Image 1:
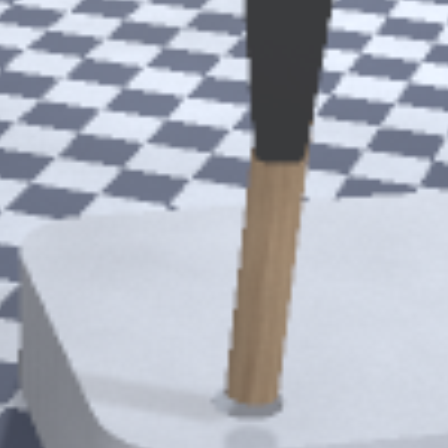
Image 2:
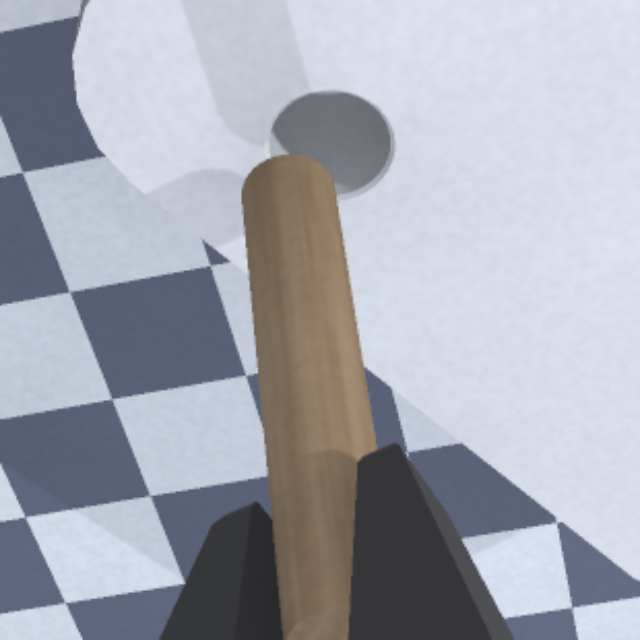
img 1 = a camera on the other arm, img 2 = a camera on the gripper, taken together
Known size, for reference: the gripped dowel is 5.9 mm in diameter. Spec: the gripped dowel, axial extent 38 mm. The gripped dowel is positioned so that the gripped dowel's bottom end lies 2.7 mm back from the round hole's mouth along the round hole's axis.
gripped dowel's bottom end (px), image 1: x=251, y=393
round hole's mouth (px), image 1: x=247, y=401
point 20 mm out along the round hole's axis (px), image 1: x=260, y=238
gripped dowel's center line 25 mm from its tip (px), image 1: x=277, y=177
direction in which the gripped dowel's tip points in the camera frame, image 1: [-0.07, 0.86, 0.51]
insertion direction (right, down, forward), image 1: [-0.03, 0.83, 0.56]
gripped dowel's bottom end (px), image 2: x=288, y=194
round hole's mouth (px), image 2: x=329, y=147
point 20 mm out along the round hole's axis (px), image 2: x=336, y=345
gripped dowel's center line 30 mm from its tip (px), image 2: x=331, y=531
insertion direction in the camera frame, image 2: [-0.02, -0.68, 0.73]
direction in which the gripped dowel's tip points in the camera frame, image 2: [-0.09, -0.69, 0.72]
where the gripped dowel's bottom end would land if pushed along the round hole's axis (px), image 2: x=288, y=169
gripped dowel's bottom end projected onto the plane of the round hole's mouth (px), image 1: x=249, y=415

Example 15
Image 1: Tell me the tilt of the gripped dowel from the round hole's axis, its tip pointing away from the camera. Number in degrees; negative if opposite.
-4

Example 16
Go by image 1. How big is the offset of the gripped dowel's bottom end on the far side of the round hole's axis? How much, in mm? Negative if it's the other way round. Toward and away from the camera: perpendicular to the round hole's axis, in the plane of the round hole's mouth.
-3.1

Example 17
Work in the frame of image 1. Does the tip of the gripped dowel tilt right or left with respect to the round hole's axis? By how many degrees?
left, 2°

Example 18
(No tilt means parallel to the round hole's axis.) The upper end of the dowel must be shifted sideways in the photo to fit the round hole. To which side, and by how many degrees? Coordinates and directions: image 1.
Left, 2°

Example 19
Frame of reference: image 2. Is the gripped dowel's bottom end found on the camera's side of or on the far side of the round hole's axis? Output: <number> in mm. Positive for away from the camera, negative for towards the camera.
1.7

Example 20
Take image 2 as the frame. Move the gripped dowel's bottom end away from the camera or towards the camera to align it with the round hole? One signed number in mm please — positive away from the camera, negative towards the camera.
-1.7
